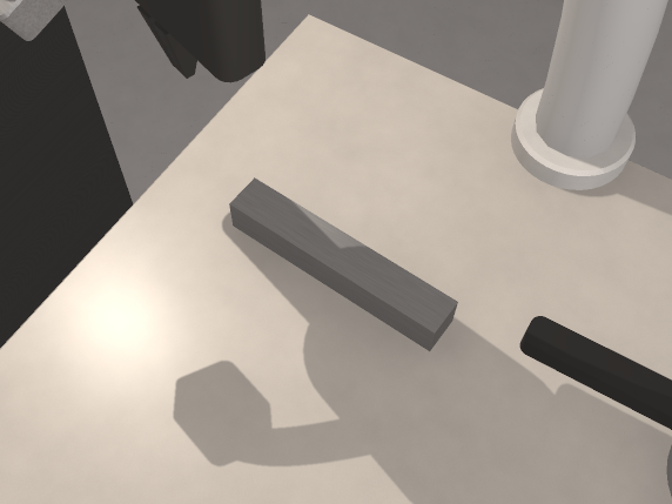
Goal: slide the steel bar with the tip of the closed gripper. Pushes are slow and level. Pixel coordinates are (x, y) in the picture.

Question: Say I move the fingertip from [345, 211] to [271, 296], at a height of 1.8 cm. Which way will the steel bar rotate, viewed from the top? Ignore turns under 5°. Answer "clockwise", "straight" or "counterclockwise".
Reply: counterclockwise
